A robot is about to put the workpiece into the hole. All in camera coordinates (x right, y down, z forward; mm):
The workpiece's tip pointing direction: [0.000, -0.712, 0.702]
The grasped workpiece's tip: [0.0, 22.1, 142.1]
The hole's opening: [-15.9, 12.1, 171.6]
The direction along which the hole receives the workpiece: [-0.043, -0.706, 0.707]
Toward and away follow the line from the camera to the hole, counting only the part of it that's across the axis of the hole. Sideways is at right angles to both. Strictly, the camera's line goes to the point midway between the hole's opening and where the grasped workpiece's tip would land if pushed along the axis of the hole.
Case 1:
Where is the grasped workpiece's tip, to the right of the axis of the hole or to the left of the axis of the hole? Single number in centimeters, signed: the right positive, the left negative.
1.4
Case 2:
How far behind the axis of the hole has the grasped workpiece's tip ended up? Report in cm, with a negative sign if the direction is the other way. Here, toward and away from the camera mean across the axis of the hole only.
-1.4
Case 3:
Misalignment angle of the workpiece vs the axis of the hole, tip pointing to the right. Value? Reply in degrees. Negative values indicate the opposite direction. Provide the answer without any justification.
2
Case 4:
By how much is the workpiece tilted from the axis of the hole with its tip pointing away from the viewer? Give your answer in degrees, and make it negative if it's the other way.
-1
